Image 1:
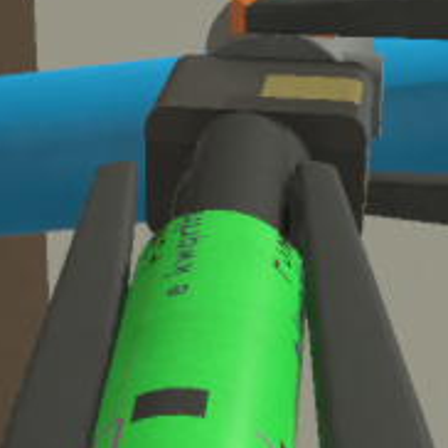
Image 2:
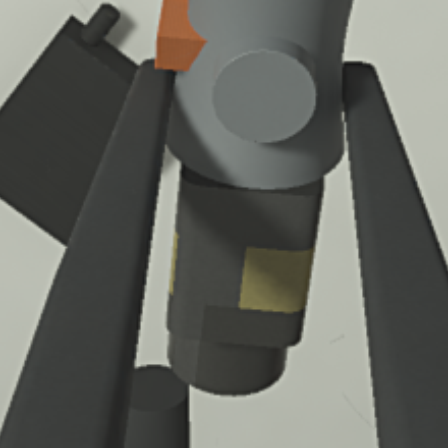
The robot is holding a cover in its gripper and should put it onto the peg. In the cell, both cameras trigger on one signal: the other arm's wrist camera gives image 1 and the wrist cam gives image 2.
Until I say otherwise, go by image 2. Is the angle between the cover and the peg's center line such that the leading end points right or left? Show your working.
Leading end at (226, 357)
50 mm back along its center line: (259, 83)
If it were straight, that would be at (228, 76)
The difference has a component of 30.7 px right
At about 6.92 px/mm, that's 30.7 / 6.92 = 4.4 mm
Its tail end leans asin(4.4 / 50) = 5° that way, so its leading end points left
Answer: left
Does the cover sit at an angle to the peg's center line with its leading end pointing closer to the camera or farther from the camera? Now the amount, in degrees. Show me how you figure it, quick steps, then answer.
If it were straight, the cover would be seen about 53° from end-on
It's seen about 51° from end-on
Its tail end leans 53 - 51 = 2° closer to the camera, so its leading end points farther from the camera
Answer: farther, 2 degrees
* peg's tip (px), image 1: (243, 156)
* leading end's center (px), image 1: (242, 218)
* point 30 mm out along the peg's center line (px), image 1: (258, 67)
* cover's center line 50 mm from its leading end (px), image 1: (275, 103)
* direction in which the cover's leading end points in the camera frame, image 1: [-0.12, 0.35, -0.93]
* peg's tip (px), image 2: (152, 387)
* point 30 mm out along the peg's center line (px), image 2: (148, 229)
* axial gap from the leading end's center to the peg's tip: 5.9 mm
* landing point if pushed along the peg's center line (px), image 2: (226, 386)
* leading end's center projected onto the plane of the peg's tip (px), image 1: (238, 239)
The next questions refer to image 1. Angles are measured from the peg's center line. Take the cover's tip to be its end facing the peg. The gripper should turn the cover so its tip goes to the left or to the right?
So the tip goes to the right.
